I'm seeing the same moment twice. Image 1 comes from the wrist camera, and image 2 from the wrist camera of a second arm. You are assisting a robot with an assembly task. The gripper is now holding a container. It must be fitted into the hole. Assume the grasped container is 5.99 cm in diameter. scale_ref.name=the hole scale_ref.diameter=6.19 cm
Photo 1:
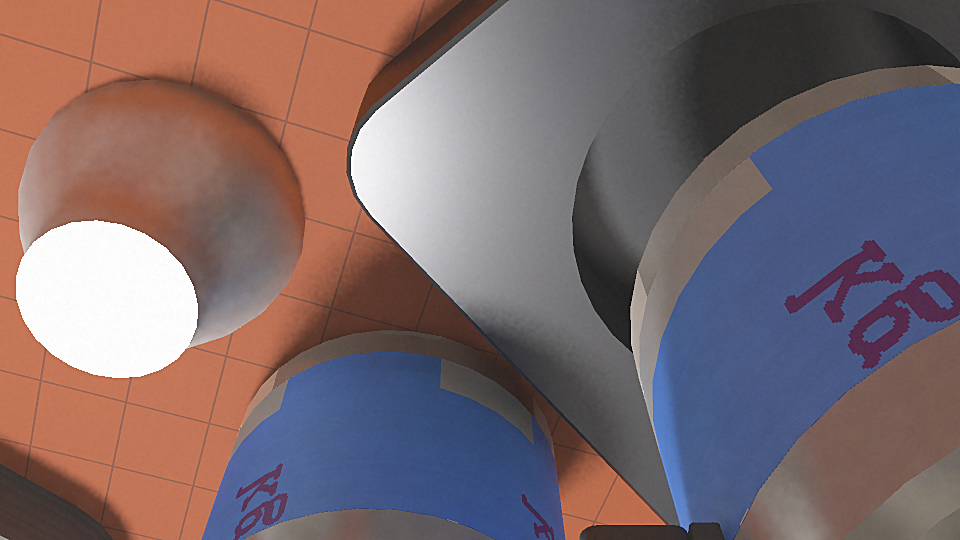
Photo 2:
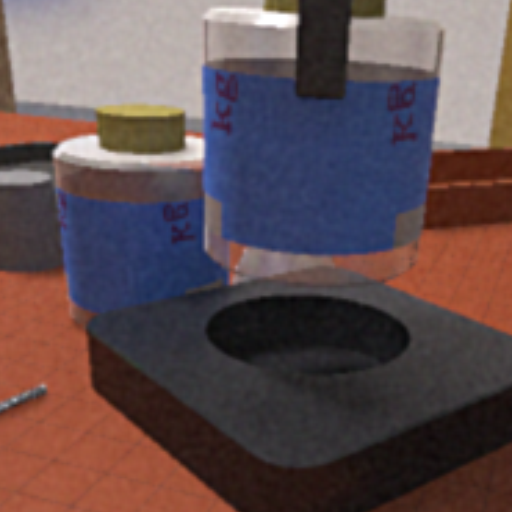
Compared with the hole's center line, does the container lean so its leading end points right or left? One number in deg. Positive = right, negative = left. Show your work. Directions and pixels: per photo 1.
Leading end at (869, 298)
20 mm back along its center line: (937, 389)
If it were straight, that would be at (937, 389)
The difference has a component of 0.6 px right
At about 9.39 px/mm, that's 0.6 / 9.39 = 0.1 mm
Its back end leans asin(0.1 / 20) = 0° that way
=> 0

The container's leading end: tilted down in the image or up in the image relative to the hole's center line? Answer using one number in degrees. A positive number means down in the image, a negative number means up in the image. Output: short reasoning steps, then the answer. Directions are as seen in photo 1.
Leading end at (869, 298)
20 mm back along its center line: (937, 389)
If it were straight, that would be at (937, 389)
The difference has a component of 0.0 px up in the image
At about 8.14 px/mm, that's 0.0 / 8.14 = 0.0 mm
Its back end leans asin(0.0 / 20) = 0° that way
=> 0
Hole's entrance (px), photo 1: (783, 217)
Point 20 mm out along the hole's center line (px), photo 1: (828, 280)
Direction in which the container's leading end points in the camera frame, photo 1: [-0.02, -0.45, 0.89]
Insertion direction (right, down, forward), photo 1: [-0.01, -0.45, 0.89]
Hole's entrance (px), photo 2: (308, 329)
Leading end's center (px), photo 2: (311, 254)
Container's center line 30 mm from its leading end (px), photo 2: (317, 144)
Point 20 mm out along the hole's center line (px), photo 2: (311, 265)
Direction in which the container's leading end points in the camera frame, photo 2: [-0.04, 0.88, 0.47]
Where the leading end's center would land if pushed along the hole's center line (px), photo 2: (307, 334)
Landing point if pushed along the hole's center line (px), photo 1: (808, 218)
